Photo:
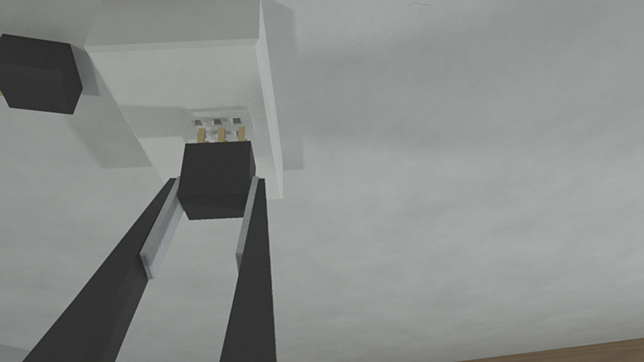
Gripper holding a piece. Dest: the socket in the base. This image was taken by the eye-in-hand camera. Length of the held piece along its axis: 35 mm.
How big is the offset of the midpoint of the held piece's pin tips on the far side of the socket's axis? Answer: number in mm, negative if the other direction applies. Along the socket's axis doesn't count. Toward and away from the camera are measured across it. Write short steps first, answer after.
Tip at (224, 135), socket at (218, 129)
Gap along the axis ≈ 4.7 mm
Pushed straight in, it lands at (224, 127)
Its miss has a component of 2.4 px nearer to the camera
Scale that way ≈ 1.58 px/mm
Offset = 2.4 / 1.58 = 1.5 mm
=> -1.5
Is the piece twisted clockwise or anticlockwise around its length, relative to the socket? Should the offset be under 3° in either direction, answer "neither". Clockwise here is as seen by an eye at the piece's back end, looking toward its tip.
neither
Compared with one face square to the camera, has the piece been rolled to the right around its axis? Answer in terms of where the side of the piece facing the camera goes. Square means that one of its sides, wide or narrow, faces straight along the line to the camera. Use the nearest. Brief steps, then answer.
Across its tip, its midline runs from (201, 136) to (246, 134)
Square to the camera, that would run from (201, 133) to (246, 138)
So it's rolled about 13° to the left
=> no
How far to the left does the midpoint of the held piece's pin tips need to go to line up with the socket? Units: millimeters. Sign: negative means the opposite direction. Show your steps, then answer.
Tip at (224, 135), socket at (218, 129)
Gap along the axis ≈ 4.7 mm
Pushed straight in, it lands at (224, 127)
Its miss has a component of 5.7 px to the right
Scale that way ≈ 2.43 px/mm
Offset = 5.7 / 2.43 = 2.3 mm
=> +2.3
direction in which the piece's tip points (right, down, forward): [-0.07, -0.82, 0.57]
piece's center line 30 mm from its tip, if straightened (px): (218, 196)
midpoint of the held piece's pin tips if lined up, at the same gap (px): (218, 137)
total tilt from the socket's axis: 0°
